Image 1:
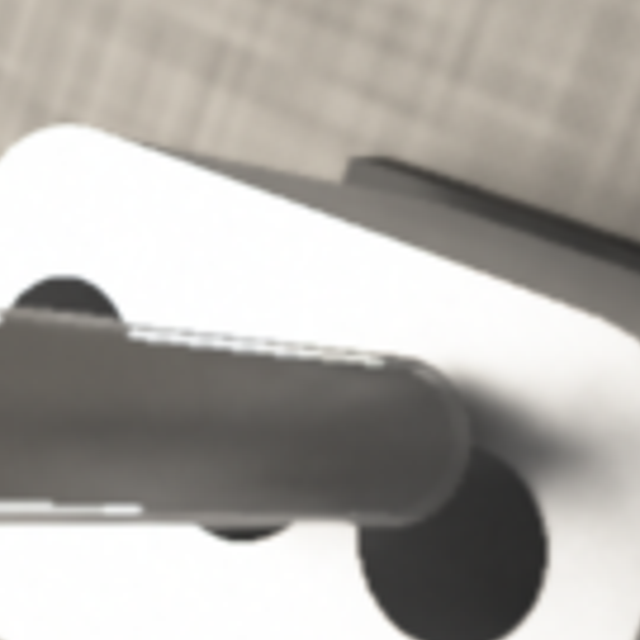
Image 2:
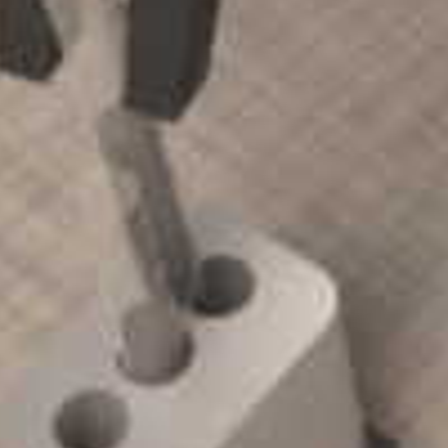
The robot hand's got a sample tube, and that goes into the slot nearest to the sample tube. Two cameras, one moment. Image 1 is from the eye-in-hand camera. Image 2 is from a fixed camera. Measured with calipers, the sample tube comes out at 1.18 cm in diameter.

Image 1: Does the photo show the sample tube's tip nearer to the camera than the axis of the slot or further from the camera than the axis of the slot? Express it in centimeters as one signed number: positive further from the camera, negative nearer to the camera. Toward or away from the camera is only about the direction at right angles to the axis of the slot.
0.30

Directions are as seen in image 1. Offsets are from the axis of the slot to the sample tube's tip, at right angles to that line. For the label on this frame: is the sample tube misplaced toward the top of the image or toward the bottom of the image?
Top

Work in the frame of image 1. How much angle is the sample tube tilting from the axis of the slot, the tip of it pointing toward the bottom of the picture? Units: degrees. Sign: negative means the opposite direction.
0
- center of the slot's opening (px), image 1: (449, 547)
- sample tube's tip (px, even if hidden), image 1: (398, 438)
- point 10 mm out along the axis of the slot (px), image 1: (372, 548)
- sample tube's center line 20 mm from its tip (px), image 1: (232, 428)
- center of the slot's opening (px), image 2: (217, 286)
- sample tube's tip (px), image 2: (174, 288)
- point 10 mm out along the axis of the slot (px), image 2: (209, 255)
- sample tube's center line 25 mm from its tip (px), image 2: (149, 209)
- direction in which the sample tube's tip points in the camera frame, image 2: [0.11, 0.53, 0.84]
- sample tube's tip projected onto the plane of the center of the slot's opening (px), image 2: (175, 292)
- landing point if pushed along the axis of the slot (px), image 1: (408, 439)
